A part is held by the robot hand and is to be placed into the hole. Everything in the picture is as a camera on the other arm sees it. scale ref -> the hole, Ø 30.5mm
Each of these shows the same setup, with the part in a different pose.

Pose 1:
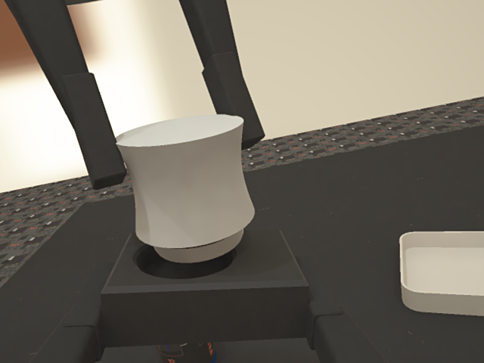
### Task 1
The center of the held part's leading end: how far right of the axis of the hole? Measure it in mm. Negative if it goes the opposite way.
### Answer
5
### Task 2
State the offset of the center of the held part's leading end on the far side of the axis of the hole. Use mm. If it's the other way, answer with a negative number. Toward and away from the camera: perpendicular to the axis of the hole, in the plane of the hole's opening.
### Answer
5
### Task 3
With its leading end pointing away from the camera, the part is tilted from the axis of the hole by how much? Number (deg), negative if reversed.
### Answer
4

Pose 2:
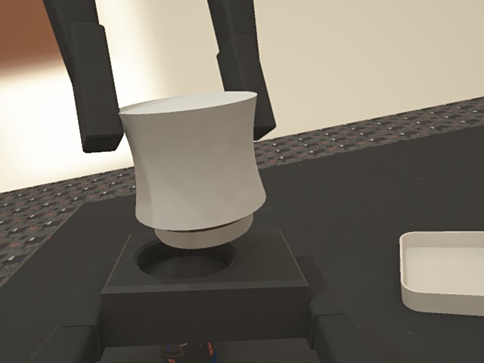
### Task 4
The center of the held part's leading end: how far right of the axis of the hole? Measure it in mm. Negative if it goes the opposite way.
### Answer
6
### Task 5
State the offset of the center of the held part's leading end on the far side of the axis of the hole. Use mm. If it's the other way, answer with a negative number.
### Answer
-4
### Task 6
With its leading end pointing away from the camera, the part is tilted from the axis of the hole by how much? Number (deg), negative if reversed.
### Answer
3

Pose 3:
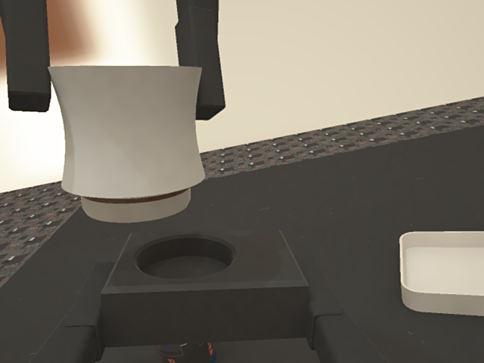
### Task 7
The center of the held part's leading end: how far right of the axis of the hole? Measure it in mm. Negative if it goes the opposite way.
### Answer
-13
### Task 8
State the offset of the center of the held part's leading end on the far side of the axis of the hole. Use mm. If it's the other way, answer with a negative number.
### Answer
-6
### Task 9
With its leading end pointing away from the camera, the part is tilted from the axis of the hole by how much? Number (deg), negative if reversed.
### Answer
0

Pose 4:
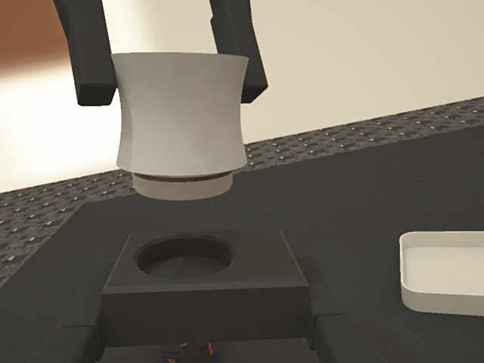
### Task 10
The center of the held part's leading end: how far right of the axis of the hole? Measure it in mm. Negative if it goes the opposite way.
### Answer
0
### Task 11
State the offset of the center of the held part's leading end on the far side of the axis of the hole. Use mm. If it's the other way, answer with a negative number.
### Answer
0
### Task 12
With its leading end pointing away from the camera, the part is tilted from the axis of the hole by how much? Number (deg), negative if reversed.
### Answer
0

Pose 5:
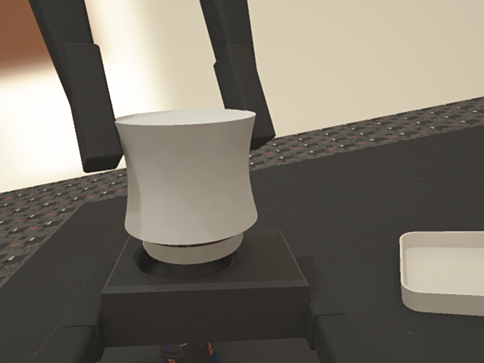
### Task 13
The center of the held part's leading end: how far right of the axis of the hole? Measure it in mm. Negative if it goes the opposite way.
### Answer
3
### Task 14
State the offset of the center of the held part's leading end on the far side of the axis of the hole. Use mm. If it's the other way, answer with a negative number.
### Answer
-6
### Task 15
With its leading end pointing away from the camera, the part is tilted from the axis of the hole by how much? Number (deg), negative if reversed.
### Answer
1

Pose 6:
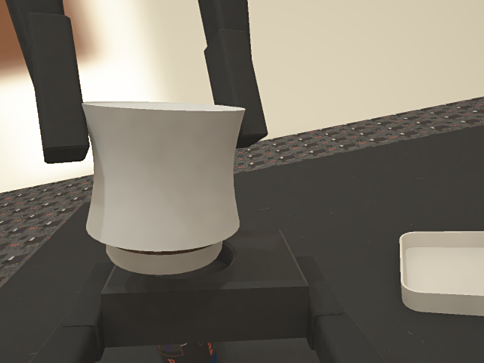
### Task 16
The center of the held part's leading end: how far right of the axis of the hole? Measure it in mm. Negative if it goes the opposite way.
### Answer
-6
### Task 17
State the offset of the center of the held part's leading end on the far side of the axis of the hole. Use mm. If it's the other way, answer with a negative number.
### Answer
-18
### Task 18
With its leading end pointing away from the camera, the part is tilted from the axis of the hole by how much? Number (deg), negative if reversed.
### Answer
-1

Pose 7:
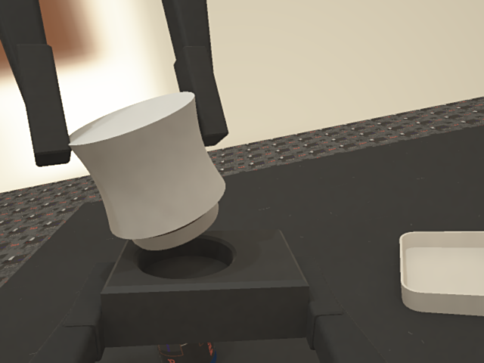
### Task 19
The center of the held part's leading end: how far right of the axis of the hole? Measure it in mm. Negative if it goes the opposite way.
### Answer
-2
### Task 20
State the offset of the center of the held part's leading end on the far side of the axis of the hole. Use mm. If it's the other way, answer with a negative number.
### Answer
6
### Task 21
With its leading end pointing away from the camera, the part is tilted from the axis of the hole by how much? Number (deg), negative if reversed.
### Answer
8
